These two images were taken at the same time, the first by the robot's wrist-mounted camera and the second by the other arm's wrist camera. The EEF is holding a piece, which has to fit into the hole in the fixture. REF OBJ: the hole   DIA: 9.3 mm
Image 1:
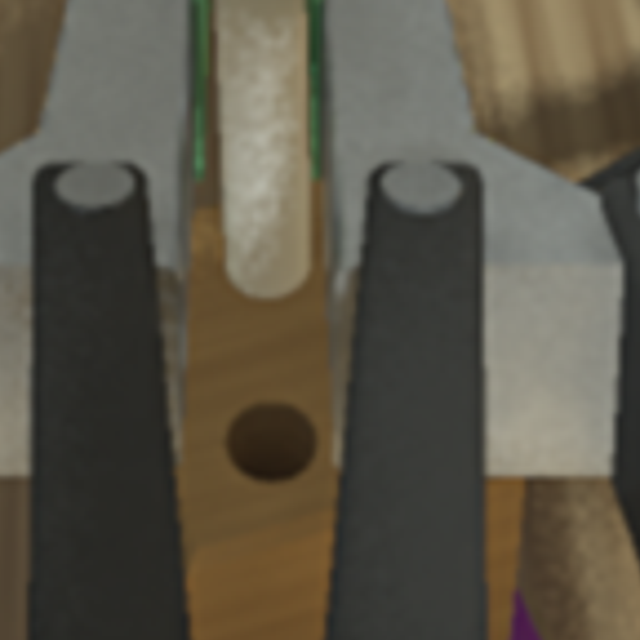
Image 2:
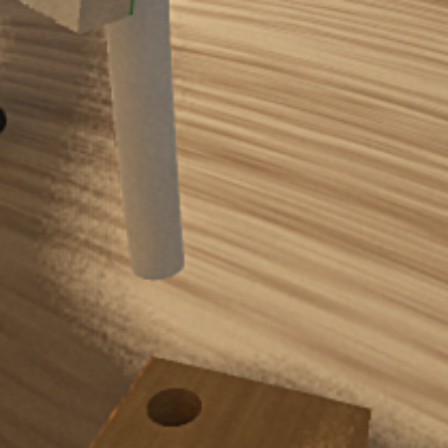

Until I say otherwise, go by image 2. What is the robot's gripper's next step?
It's lined up and straight, so guide it straight in.
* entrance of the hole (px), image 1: (271, 441)
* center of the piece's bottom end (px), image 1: (267, 263)
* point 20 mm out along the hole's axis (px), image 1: (270, 317)
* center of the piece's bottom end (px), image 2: (157, 265)
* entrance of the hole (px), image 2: (174, 407)
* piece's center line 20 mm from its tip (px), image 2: (145, 137)
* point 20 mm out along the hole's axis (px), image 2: (162, 311)
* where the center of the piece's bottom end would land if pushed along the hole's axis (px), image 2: (174, 405)
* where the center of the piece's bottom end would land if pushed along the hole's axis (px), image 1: (269, 443)
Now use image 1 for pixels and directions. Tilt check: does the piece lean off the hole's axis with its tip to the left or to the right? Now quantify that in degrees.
1° right
